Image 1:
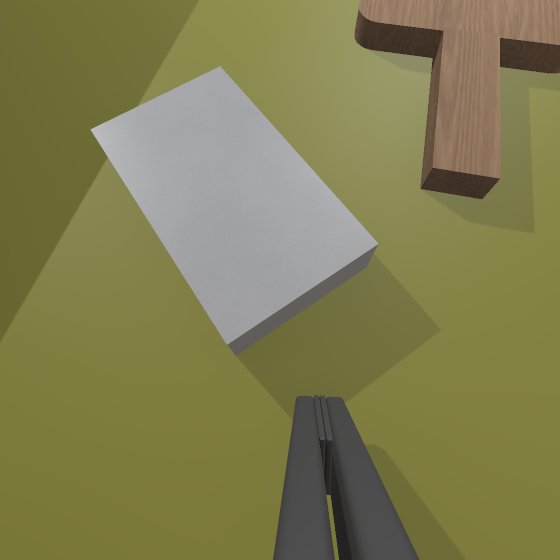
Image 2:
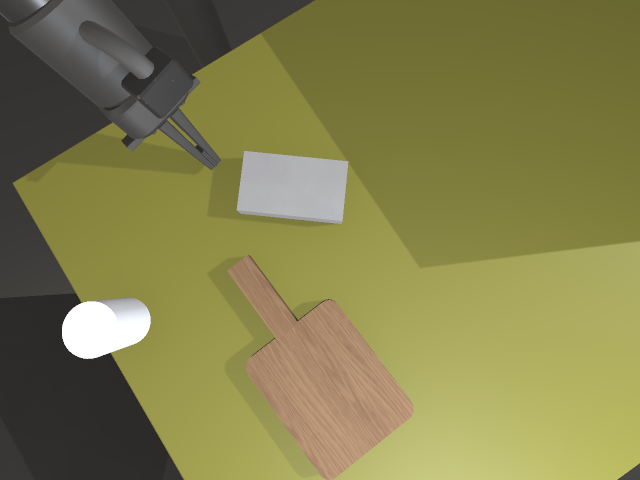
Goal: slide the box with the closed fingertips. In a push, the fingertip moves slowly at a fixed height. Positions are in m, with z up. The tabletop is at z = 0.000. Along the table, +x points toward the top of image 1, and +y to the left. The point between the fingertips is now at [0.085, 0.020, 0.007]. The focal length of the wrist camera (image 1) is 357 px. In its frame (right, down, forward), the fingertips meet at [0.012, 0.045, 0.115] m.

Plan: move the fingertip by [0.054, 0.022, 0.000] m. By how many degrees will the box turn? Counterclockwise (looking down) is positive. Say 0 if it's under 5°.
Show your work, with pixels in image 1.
The push goes from [318, 418] to [254, 266].
In image 1, it goes mostly up.
The center of mass is at [227, 198]. Projected to the push's height, it's at [228, 202].
The push's line passes through the center of mass.
Pushing up, through the center of mass, slides it with almost no turn.
Answer: 0
